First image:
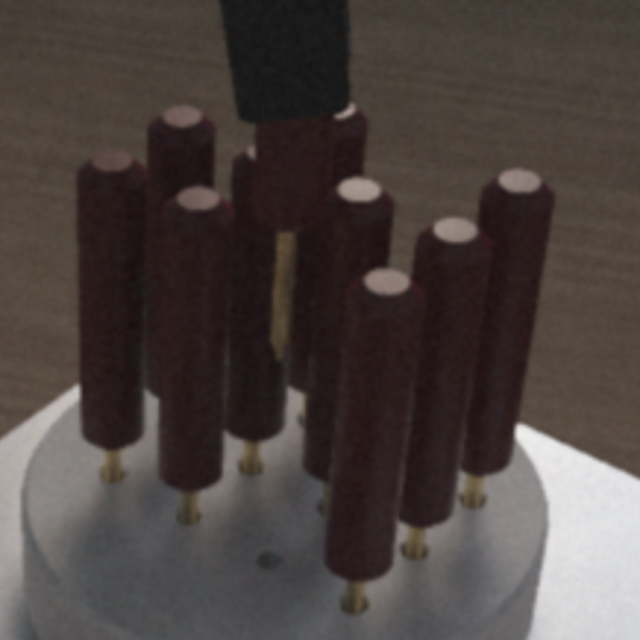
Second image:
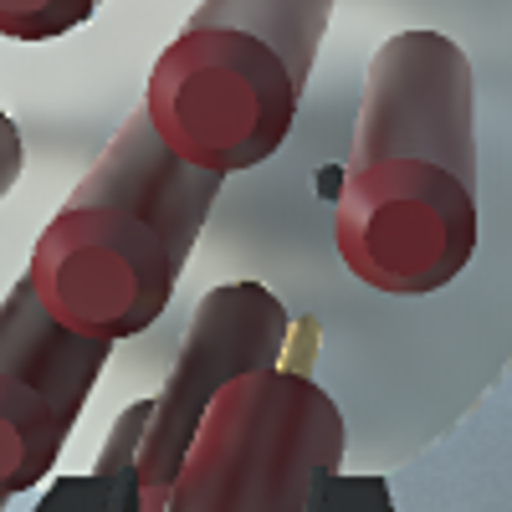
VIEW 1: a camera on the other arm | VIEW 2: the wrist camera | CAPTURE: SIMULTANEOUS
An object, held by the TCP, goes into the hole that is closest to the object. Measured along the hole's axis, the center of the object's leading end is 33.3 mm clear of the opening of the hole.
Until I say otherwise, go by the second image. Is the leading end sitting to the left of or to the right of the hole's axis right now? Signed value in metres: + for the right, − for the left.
0.001
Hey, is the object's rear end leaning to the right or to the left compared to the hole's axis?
Left
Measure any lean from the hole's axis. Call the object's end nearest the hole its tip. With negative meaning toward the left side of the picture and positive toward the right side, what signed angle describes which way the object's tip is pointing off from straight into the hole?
+2°
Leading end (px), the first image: (278, 361)
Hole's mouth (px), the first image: (269, 558)
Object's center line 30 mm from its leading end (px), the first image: (293, 145)
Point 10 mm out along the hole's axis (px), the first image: (272, 501)
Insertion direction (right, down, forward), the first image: [0.04, 0.73, 0.69]
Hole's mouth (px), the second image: (333, 184)
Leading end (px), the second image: (311, 315)
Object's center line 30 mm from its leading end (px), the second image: (255, 494)
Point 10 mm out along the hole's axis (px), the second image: (326, 216)
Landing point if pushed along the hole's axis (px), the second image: (340, 188)
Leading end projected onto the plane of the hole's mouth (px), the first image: (265, 560)
